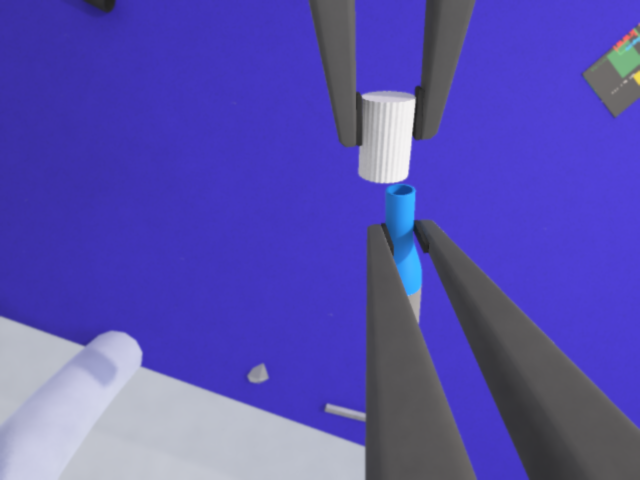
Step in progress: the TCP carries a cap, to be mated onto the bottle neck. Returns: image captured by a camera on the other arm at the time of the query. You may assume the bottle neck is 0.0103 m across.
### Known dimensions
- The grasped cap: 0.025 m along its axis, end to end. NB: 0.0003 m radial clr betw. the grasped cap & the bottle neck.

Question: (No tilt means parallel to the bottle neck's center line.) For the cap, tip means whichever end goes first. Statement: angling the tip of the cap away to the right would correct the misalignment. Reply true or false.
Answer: true
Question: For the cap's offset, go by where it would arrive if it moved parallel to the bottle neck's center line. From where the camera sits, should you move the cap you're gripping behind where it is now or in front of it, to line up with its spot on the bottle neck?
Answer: Behind
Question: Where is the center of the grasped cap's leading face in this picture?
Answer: [382, 173]
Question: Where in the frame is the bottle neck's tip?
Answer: [400, 189]
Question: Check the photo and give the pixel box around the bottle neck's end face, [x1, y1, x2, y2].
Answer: [385, 183, 415, 196]
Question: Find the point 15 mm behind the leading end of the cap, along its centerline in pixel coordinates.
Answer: [386, 128]
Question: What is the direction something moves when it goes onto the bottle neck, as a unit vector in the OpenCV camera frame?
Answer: [0.08, 0.85, 0.53]
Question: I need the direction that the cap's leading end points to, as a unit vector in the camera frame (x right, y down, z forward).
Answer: [0.01, 0.85, 0.52]
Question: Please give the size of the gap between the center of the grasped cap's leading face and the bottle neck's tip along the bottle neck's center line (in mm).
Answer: 7.8 mm
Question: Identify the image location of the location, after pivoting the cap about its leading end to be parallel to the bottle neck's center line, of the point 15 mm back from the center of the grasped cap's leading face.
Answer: [383, 129]
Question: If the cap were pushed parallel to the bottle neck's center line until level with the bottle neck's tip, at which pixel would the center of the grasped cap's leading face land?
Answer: [382, 194]
